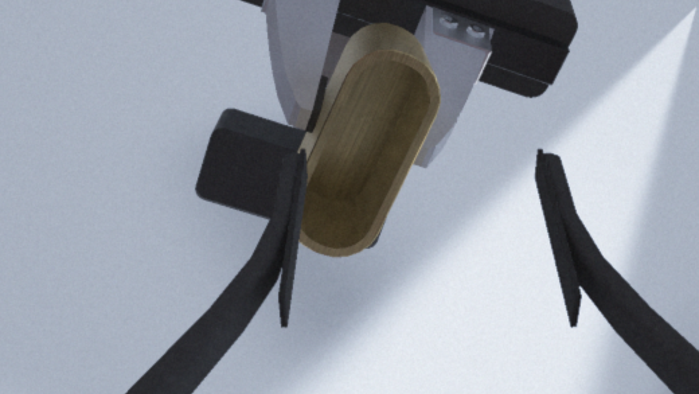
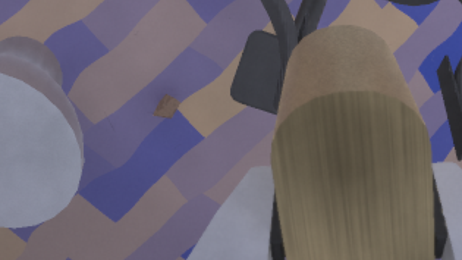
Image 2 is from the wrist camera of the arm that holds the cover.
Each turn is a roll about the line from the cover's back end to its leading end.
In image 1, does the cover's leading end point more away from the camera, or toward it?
Toward
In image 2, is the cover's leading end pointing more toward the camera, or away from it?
Away
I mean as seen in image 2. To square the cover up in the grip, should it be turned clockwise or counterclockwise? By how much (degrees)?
Clockwise, 6°
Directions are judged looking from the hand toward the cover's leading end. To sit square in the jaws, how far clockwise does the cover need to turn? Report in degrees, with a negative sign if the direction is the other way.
6
